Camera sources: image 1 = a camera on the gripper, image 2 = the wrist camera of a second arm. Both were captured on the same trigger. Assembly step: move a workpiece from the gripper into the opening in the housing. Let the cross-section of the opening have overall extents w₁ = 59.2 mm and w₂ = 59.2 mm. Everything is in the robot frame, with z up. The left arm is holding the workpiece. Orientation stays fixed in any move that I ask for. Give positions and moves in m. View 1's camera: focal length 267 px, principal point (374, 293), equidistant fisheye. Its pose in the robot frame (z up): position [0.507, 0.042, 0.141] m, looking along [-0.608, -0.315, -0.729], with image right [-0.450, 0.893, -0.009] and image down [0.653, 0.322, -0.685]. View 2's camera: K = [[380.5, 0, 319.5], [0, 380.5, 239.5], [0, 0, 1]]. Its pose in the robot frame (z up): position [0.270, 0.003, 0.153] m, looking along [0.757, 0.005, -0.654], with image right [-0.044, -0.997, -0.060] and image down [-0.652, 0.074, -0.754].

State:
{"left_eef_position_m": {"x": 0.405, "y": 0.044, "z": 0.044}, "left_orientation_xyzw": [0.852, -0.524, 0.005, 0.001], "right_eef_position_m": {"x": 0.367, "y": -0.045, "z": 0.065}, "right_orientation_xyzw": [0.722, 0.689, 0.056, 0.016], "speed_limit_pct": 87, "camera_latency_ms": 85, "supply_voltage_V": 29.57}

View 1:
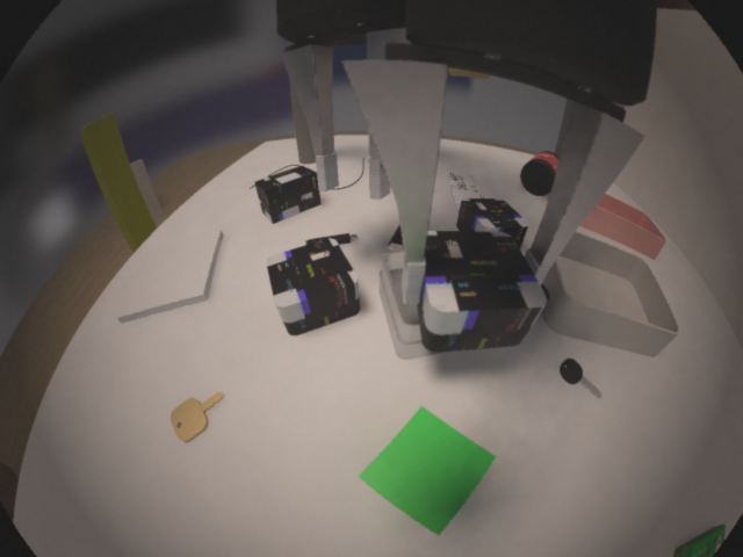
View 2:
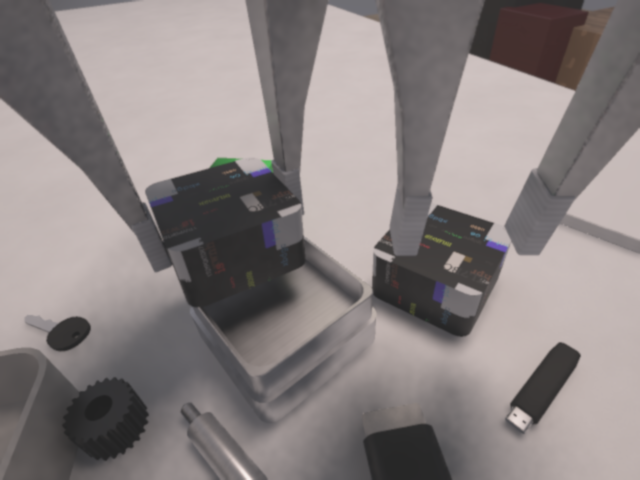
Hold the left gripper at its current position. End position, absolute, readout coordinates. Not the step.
{"x": 0.405, "y": 0.044, "z": 0.044}
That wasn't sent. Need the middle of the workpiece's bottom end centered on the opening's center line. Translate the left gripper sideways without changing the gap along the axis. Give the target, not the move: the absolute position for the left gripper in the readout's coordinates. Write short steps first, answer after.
Now at {"x": 0.405, "y": 0.044, "z": 0.044}
Move by {"x": -0.021, "y": -0.021, "z": 0.000}
x: 0.405 - 0.021 = 0.384
y: 0.044 - 0.021 = 0.023
z: 0.044 + 0.000 = 0.044
So: {"x": 0.384, "y": 0.023, "z": 0.044}
